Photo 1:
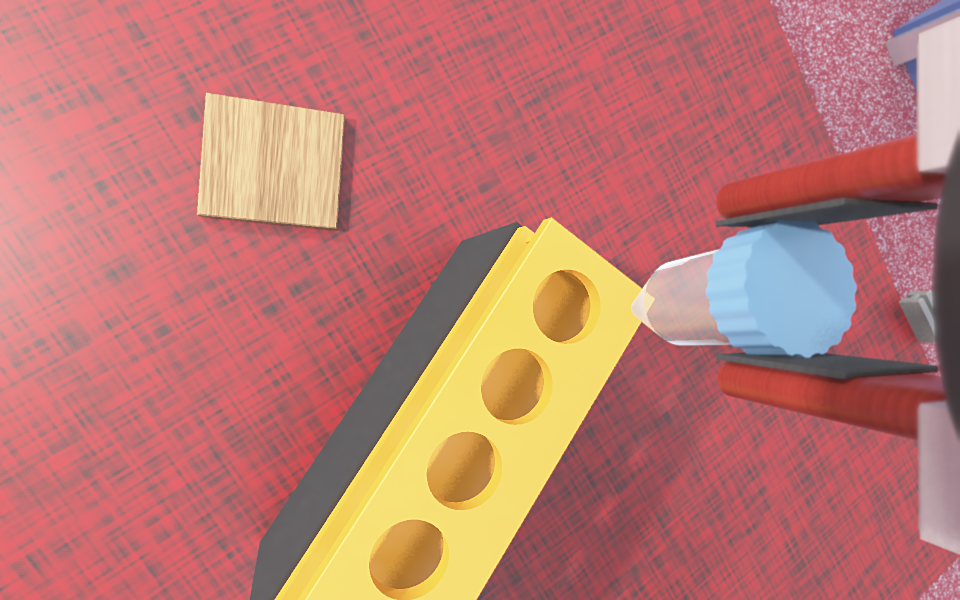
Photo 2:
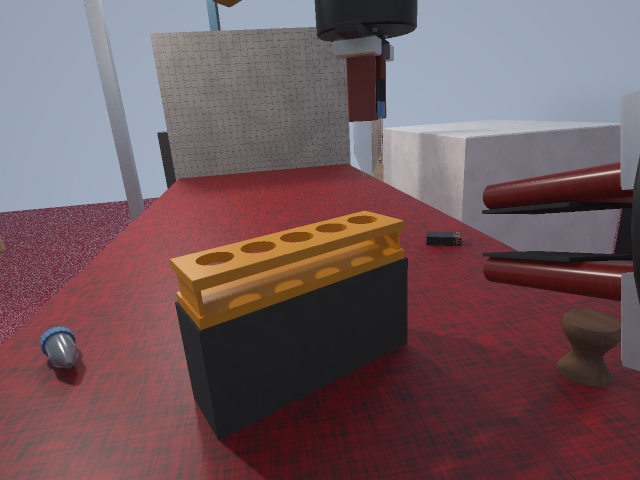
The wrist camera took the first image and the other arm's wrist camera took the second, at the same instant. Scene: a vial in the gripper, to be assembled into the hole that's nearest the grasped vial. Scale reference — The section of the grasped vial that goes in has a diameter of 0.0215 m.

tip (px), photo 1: [639, 308]
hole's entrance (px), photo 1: [567, 306]
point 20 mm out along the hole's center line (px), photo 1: [595, 307]
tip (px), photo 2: [367, 177]
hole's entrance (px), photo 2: [362, 219]
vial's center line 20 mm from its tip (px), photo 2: [367, 151]
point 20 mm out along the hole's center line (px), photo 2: [361, 196]
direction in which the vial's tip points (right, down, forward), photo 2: [0.03, 0.97, 0.23]
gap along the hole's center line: 35.2 mm
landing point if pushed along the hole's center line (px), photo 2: [368, 219]
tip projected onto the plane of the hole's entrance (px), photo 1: [582, 306]

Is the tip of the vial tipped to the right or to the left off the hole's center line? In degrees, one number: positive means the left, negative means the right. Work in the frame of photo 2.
+1

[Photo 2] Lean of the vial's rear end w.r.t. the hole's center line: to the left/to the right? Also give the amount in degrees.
1° right

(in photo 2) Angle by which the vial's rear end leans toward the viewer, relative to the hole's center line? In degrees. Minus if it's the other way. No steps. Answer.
-5

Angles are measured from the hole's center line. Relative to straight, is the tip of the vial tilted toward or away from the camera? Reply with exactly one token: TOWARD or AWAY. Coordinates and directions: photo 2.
TOWARD

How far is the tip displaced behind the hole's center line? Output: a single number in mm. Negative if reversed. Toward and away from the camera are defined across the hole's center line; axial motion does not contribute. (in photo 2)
-1.4

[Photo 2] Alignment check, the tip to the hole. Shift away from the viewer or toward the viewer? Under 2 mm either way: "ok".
ok

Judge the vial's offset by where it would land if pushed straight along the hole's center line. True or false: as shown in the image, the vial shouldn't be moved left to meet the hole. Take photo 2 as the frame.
False

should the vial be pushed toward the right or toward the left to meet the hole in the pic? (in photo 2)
toward the left
